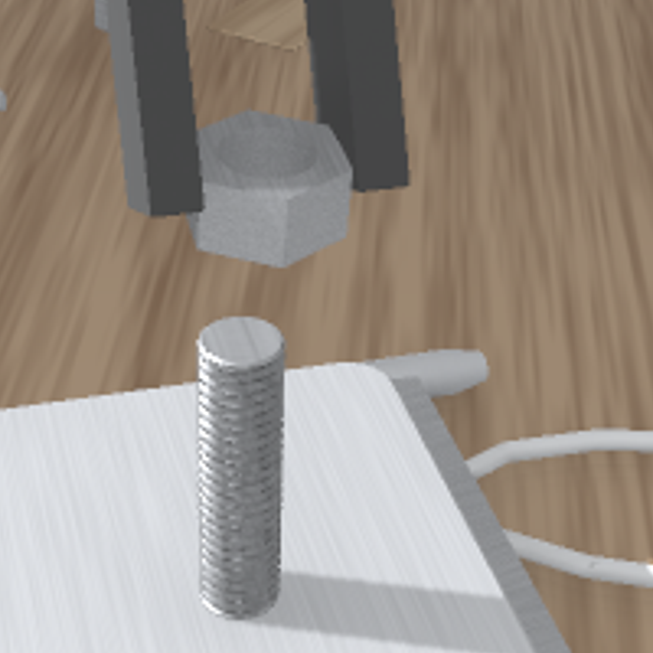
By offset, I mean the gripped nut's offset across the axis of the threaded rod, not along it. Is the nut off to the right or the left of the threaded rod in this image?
The right
